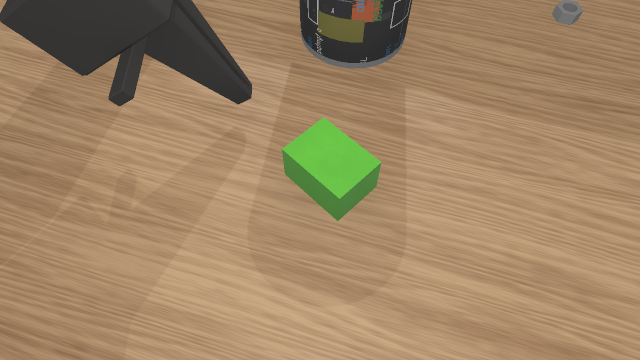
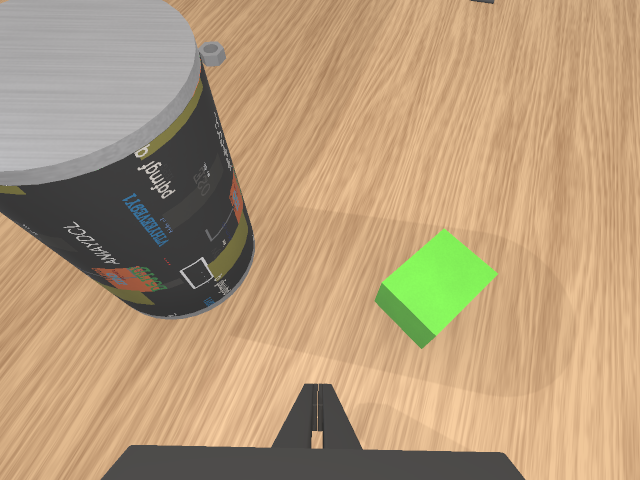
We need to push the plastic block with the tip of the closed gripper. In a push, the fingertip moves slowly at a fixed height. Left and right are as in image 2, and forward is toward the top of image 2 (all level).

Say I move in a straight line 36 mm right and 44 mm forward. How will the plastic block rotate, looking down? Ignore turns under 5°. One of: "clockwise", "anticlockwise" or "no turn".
clockwise

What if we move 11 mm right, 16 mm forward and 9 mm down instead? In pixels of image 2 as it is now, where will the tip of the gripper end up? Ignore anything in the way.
(342, 357)
